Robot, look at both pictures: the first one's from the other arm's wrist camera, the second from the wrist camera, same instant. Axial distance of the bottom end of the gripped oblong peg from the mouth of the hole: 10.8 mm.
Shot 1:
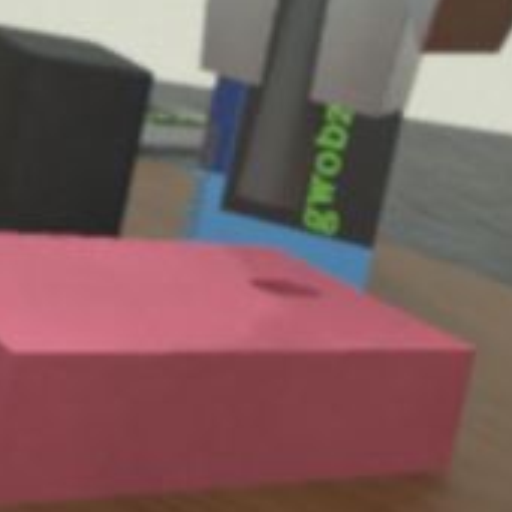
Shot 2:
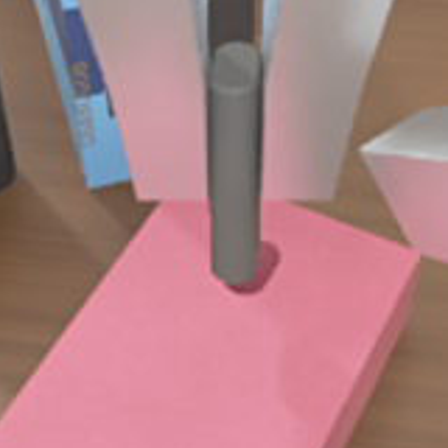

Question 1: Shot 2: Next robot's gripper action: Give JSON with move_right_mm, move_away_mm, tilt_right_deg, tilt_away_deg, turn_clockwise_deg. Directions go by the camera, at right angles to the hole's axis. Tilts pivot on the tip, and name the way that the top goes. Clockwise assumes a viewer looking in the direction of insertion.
{"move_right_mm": 2.2, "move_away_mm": 7.2, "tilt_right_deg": 0, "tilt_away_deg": -7, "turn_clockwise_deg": 20}
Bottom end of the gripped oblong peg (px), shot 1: (266, 205)
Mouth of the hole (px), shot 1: (285, 287)
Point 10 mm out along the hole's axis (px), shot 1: (302, 211)
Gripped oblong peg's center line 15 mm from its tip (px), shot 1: (297, 88)
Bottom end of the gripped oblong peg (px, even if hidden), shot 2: (235, 258)
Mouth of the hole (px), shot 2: (251, 266)
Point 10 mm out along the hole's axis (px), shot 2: (252, 220)
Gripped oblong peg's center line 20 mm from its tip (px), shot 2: (235, 137)
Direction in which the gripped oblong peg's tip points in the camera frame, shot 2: [0.00, 0.79, 0.62]
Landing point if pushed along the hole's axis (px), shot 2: (235, 308)
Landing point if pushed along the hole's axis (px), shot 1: (247, 289)
